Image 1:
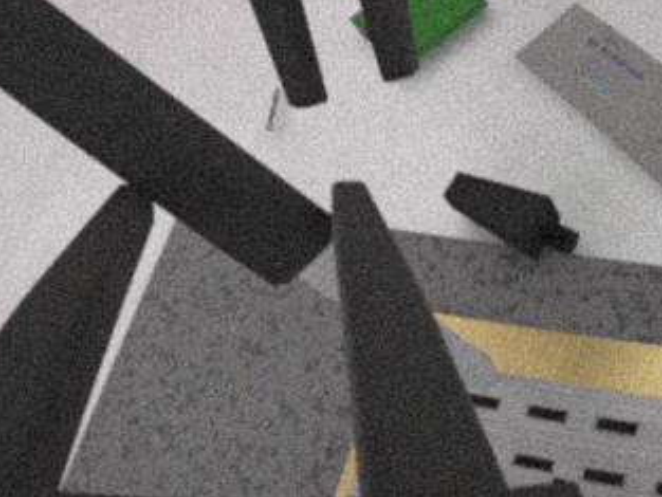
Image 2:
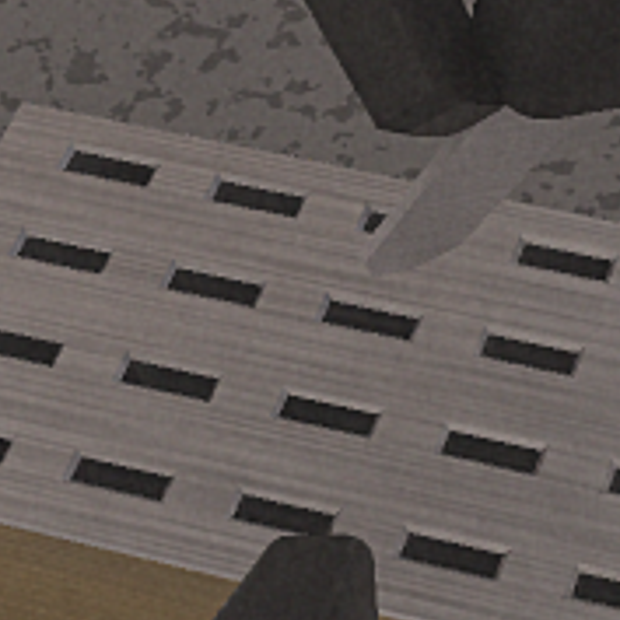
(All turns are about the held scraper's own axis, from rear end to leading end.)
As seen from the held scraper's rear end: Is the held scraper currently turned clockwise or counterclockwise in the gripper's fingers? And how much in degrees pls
6 degrees clockwise
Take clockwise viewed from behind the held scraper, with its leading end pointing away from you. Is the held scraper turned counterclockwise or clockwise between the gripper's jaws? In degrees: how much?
6 degrees clockwise
